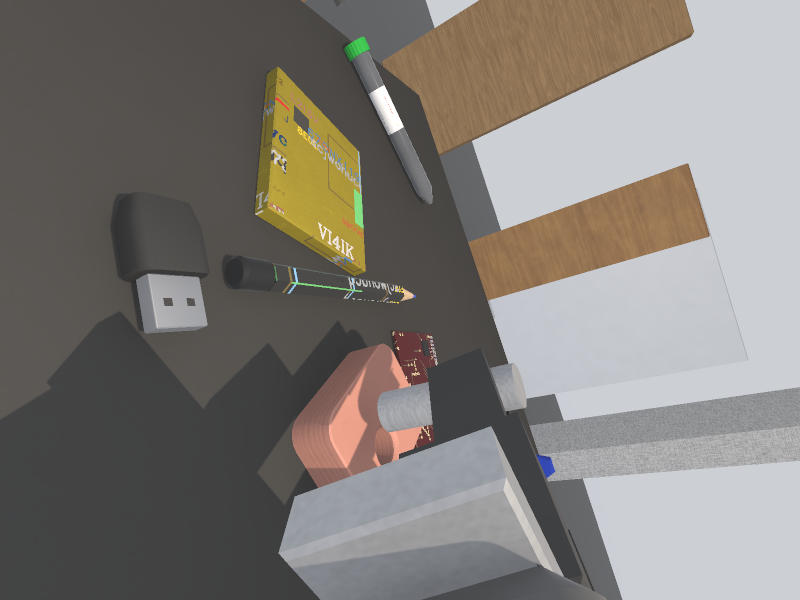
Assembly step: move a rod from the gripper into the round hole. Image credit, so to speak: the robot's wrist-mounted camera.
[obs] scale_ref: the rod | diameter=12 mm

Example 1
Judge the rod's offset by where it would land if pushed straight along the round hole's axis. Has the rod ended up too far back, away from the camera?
No

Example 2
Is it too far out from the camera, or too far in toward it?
Too far in toward the camera, 10.2 mm.

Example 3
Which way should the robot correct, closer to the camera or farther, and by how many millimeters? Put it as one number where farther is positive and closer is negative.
+10.2 mm

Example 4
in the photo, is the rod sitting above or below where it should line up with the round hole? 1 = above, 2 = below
1

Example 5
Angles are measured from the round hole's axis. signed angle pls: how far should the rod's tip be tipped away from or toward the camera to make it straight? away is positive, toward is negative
+2°

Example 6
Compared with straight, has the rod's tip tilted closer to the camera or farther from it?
Closer to the camera.
